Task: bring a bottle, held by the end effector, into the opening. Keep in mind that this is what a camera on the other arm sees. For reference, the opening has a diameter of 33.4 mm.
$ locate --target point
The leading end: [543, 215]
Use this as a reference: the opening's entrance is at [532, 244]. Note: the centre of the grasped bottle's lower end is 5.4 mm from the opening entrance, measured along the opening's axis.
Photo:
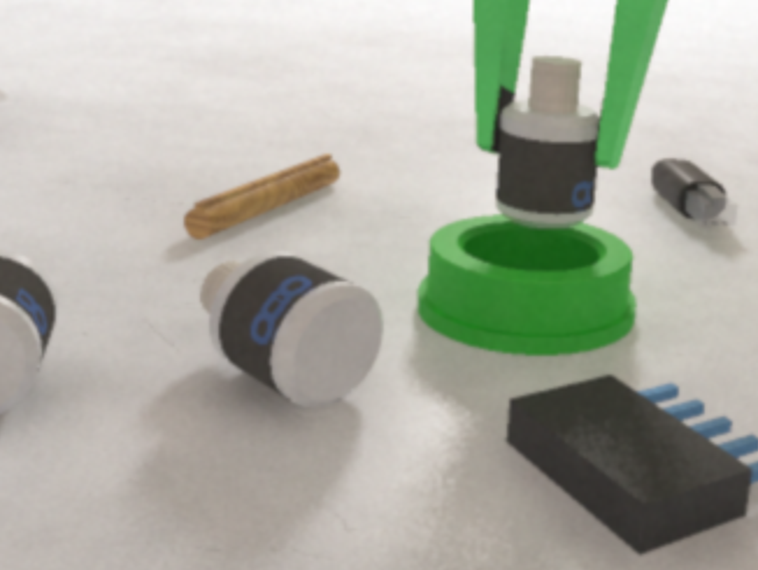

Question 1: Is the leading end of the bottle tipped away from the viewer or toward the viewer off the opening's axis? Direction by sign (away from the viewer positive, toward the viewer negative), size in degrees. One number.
-0.3

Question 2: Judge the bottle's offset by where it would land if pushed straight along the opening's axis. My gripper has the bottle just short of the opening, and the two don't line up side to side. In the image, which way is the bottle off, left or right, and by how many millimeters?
Right, 2.2 mm

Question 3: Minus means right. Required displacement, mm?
2.2 mm

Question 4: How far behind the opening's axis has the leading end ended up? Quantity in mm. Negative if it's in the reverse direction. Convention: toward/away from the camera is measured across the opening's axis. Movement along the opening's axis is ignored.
7.4

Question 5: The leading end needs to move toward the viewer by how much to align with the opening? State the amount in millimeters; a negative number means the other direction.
7.4

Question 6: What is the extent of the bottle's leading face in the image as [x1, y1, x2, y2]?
[502, 203, 584, 228]

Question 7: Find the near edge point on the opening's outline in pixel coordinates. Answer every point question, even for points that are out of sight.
[530, 268]

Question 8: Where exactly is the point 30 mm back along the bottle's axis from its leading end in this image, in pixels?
[553, 97]

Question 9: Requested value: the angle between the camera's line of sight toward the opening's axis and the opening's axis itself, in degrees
71.1 degrees

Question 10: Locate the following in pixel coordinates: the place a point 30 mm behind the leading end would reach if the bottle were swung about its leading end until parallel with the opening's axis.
[553, 98]

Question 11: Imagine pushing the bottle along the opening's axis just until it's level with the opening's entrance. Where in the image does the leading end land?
[542, 235]

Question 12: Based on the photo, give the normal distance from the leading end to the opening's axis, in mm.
7.7 mm
